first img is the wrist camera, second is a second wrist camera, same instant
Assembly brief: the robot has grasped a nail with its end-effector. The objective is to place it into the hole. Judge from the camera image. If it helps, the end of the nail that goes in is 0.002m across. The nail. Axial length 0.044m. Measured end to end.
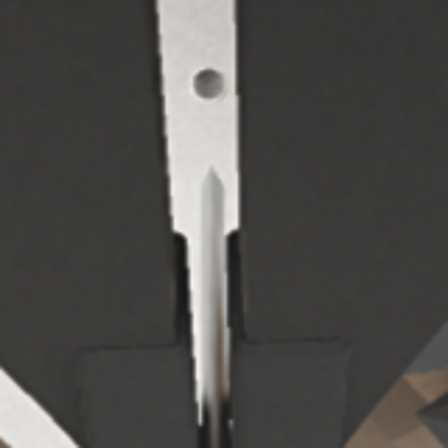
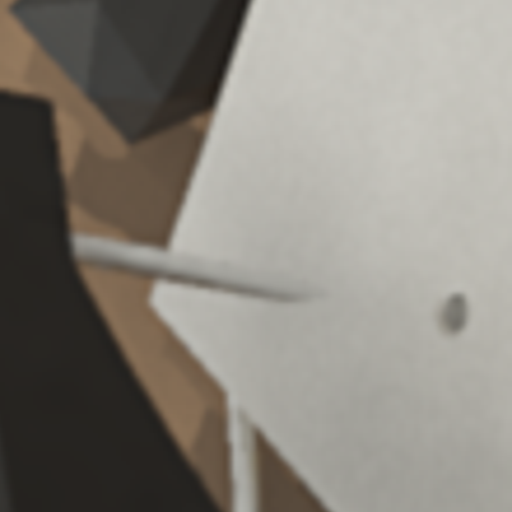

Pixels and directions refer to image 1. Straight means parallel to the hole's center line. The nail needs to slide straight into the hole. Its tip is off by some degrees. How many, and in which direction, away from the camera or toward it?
7 degrees, toward the camera.
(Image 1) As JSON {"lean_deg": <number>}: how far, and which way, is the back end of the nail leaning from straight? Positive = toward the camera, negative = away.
{"lean_deg": -7}
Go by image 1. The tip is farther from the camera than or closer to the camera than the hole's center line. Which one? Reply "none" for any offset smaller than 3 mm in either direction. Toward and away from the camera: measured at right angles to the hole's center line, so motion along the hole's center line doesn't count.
none
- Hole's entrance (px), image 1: [208, 86]
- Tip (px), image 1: [212, 166]
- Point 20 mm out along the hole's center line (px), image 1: [215, 215]
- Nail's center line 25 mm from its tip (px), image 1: [215, 402]
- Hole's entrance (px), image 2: [452, 312]
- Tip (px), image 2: [325, 294]
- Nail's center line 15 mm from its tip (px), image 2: [135, 261]
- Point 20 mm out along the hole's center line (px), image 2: [219, 309]
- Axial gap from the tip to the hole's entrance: 10.9 mm
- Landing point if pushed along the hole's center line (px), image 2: [447, 295]
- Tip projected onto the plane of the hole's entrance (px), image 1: [208, 100]
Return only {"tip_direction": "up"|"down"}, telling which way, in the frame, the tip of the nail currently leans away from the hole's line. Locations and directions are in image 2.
{"tip_direction": "down"}
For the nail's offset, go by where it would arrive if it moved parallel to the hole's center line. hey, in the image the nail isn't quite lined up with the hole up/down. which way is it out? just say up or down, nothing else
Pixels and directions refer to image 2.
up
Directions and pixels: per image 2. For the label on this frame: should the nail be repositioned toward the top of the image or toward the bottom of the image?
Bottom
